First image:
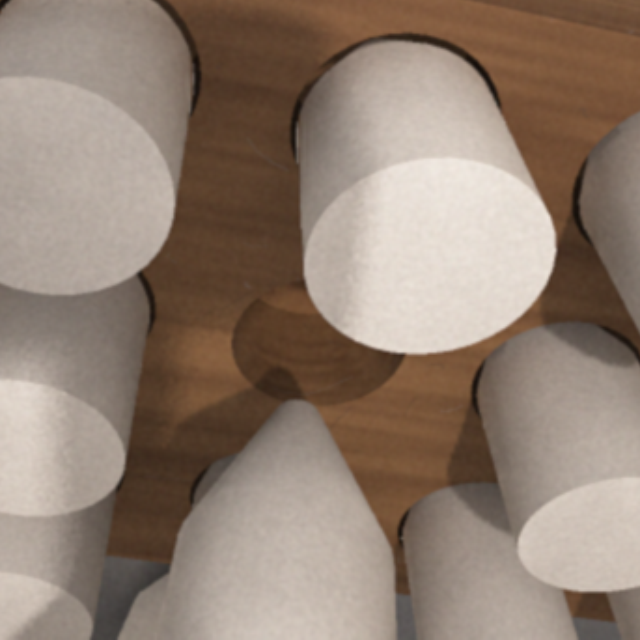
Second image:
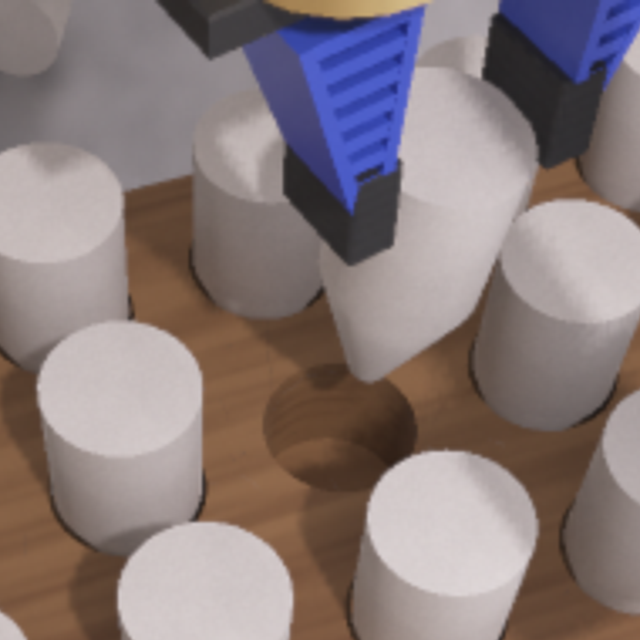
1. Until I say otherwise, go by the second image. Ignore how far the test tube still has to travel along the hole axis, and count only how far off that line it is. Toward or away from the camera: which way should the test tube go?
Toward the camera

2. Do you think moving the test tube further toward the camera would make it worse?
No

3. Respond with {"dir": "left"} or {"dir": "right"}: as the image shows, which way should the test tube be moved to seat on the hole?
{"dir": "left"}

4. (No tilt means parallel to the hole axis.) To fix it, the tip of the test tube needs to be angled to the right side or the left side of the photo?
It needs to be angled to the right side.

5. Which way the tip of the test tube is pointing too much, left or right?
It points too much to the left.
